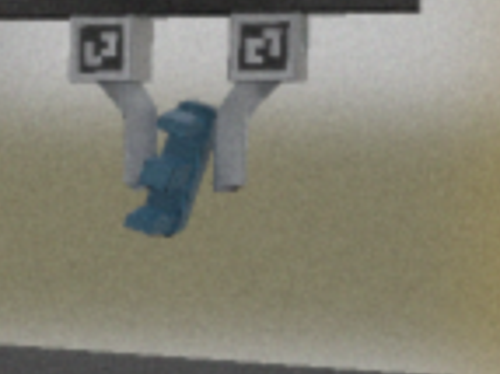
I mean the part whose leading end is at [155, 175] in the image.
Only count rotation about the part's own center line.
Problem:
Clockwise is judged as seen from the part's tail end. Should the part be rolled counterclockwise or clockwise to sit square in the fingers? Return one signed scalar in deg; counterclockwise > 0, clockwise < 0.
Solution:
-17
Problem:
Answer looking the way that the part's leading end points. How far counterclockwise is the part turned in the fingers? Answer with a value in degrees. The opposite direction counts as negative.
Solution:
17
